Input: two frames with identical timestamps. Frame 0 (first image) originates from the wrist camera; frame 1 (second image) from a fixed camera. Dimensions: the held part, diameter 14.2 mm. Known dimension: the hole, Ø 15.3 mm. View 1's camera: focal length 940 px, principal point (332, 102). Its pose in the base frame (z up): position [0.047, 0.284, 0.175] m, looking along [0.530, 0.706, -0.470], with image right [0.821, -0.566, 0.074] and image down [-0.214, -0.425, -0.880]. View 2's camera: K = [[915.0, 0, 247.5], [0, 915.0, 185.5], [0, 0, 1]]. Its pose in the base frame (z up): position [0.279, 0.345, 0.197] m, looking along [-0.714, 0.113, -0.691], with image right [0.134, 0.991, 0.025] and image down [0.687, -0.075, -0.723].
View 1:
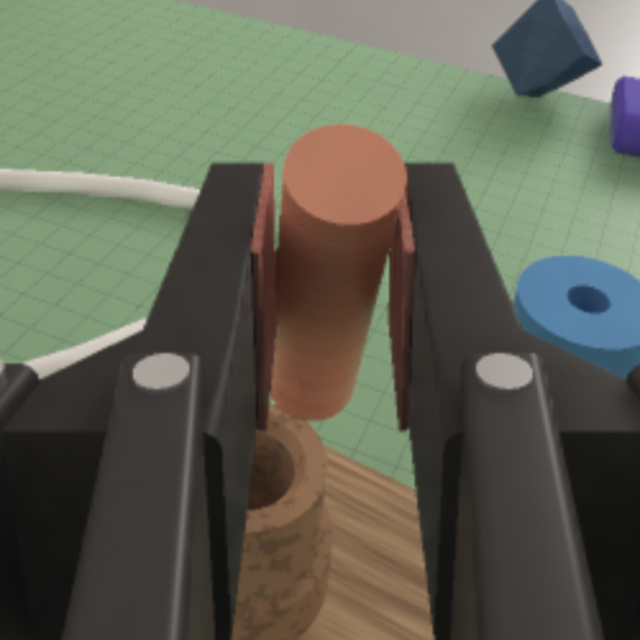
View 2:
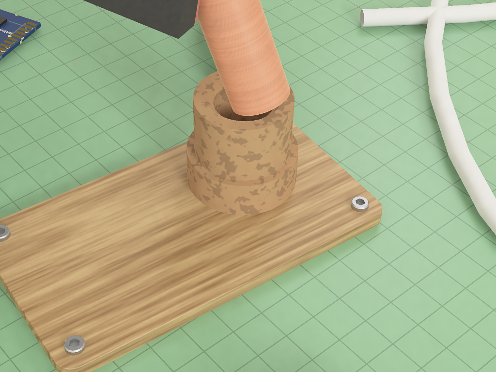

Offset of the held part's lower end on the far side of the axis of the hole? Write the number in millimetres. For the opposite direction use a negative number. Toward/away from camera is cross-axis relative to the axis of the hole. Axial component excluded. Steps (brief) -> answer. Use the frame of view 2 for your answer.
View 2: tip at (260, 98), hole at (243, 97)
View 1: tip at (311, 377), hole at (246, 461)
Let g be the gap along the axis, d the offset away from view 2's camera, and s the offset to the right in view 2
s ≈ 4.1 mm
In view 2 it looks -0.1 mm out along the axis: 0.79 g + 0.62 d - 0.01 s = -0.1
In view 1 it looks 9.7 mm across the axis (right is positive): -0.92 d - 0.39 s = 9.7
Solving: g = 9.6 mm, d = -12.3 mm
So: -12.3

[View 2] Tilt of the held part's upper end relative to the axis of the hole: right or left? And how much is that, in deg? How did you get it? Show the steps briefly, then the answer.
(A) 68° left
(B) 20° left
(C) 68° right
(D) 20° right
Tip at (260, 98)
20 mm back along its center line: (233, 22)
If it were straight, that would be at (264, 25)
The difference has a component of 30.7 px left
At about 4.57 px/mm, that's 30.7 / 4.57 = 6.7 mm
Its upper end leans asin(6.7 / 20) = 20° that way, so its tip points right
So: B

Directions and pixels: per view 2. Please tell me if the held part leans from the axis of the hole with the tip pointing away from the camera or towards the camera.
Towards
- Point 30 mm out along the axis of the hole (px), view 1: (253, 312)
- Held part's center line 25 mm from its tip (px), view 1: (323, 301)
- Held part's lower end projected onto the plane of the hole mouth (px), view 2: (259, 129)
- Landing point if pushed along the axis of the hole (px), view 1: (307, 420)
